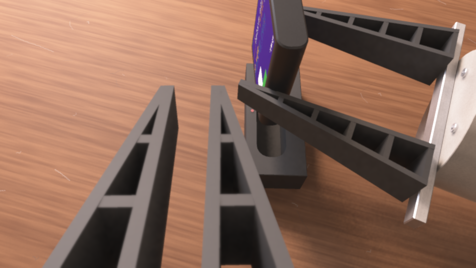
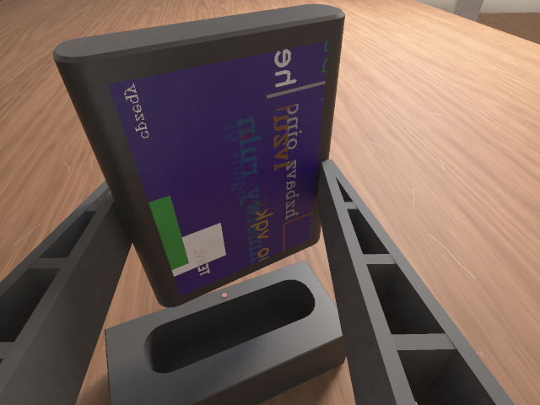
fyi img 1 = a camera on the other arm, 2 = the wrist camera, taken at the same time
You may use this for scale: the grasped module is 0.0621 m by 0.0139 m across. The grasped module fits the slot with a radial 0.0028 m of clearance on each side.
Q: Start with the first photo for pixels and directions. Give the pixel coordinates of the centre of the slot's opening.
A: (270, 111)

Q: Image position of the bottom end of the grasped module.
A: (265, 81)

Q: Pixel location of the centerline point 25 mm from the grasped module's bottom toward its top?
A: (270, 58)

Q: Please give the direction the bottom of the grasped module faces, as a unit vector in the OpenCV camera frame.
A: [-0.05, 0.41, 0.91]

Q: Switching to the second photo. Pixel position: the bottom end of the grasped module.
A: (243, 260)

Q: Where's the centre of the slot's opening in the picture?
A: (234, 320)

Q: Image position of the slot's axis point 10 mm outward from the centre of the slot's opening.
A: (233, 305)

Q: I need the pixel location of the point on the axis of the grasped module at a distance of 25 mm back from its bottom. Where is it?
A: (237, 208)

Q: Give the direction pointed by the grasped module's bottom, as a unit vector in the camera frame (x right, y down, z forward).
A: [0.02, 0.75, 0.66]

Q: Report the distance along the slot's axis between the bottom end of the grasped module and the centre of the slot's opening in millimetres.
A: 26.0 mm

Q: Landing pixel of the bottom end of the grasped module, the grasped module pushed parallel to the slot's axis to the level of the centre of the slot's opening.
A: (245, 302)

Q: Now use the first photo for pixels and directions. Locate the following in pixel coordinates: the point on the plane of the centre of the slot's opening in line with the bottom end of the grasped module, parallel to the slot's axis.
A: (261, 102)

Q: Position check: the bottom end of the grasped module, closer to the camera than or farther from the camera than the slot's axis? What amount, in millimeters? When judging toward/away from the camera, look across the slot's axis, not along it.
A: 5.4 mm farther

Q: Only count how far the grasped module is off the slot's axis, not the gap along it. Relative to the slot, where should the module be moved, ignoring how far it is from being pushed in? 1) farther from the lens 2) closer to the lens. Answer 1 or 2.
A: 2

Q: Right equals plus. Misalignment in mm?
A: -7.0 mm

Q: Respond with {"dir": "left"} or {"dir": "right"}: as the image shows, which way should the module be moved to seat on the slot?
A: {"dir": "right"}

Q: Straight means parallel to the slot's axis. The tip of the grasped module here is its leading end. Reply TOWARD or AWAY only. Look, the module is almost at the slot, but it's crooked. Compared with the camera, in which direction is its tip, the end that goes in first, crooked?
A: AWAY

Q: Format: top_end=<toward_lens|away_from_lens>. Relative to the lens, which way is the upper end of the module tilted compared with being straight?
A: top_end=toward_lens

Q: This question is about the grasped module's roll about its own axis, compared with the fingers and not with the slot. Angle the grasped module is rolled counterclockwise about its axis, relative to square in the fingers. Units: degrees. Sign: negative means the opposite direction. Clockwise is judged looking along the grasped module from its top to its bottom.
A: +27

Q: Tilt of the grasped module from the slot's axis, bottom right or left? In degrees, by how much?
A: 1° left

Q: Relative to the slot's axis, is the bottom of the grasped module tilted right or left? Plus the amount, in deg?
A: 1° left

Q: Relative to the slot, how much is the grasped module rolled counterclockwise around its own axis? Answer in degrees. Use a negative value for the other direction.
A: +5

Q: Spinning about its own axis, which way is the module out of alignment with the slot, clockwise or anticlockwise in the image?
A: It's out anticlockwise.

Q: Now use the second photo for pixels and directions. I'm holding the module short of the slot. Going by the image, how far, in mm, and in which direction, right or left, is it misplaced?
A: 4.7 mm, right

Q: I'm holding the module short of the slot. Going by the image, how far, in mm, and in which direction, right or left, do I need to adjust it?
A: 4.7 mm, left

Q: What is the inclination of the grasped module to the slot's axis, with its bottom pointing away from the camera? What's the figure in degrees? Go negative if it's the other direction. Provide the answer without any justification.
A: +1

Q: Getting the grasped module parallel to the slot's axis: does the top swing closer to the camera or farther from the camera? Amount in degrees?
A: 1° farther
